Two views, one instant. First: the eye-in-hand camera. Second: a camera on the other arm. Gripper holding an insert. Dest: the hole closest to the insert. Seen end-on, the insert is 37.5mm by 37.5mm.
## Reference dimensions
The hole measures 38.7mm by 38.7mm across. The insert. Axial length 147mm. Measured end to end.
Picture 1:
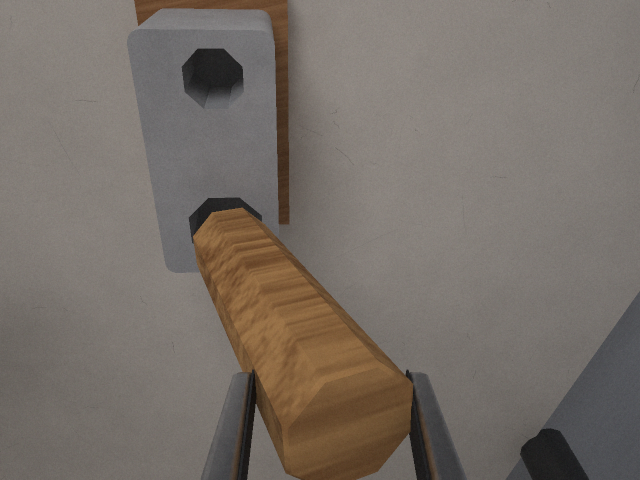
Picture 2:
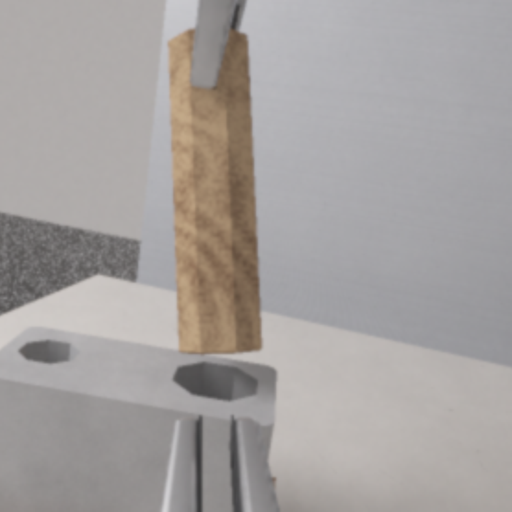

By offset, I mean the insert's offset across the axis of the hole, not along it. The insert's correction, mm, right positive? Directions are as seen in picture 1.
-2.9 mm

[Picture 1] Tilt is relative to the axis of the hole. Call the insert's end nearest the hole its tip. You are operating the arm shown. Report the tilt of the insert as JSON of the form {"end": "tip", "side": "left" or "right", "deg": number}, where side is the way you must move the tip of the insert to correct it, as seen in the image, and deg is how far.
{"end": "tip", "side": "right", "deg": 14}

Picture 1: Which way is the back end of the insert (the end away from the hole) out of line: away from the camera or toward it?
Toward it
